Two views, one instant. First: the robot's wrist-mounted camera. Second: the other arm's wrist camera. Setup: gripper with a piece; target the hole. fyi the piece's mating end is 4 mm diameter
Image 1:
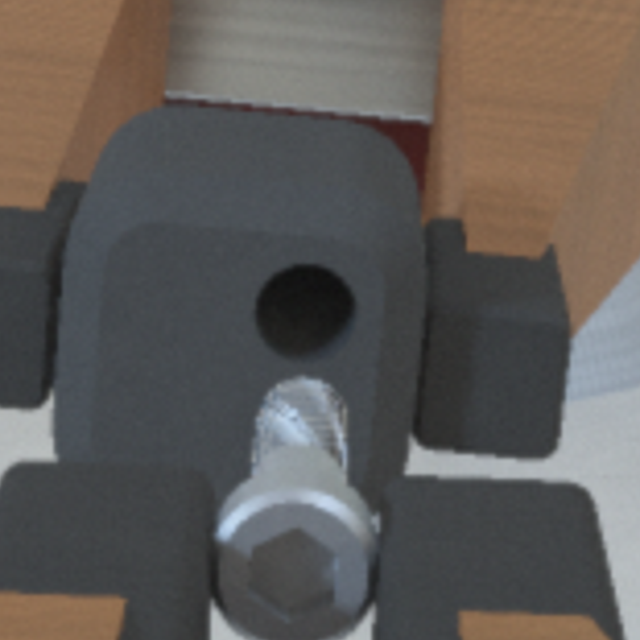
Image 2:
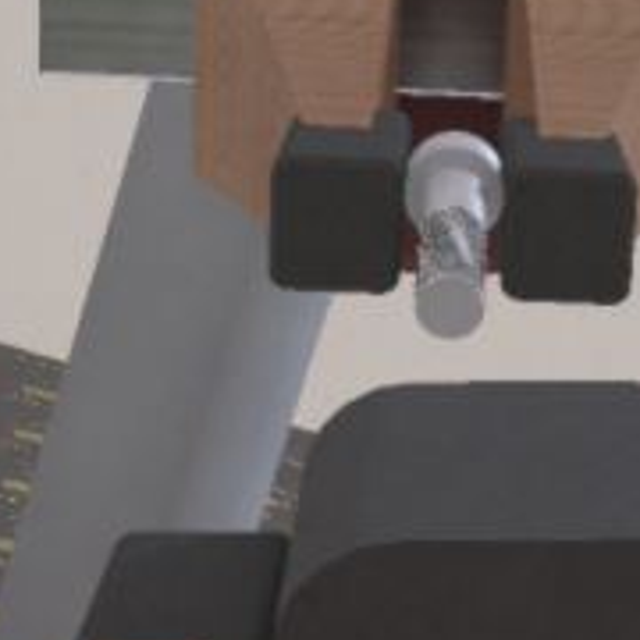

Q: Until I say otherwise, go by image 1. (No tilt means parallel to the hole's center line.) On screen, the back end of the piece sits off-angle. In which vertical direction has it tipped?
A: Up
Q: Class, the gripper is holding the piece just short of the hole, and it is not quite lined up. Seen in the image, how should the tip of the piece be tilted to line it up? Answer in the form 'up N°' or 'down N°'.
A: up 3°
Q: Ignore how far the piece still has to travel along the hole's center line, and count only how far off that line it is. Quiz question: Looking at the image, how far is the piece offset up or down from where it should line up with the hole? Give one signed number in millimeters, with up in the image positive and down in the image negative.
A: +2 mm
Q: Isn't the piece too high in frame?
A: Yes
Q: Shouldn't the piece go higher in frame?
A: No
